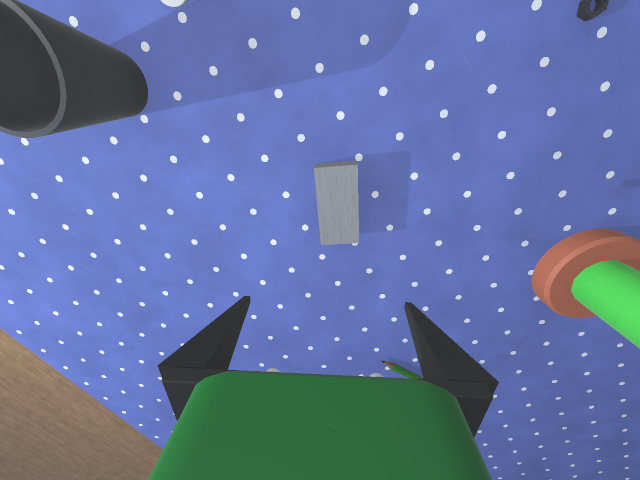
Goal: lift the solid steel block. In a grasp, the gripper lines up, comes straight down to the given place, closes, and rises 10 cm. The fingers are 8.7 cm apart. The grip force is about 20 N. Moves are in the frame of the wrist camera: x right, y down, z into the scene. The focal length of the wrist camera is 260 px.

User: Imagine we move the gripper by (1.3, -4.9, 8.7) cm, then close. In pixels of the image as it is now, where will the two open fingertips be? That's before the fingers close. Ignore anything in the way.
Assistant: (290, 222) and (387, 225)

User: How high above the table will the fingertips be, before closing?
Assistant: 1.1 cm

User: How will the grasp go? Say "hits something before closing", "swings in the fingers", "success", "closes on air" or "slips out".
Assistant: success
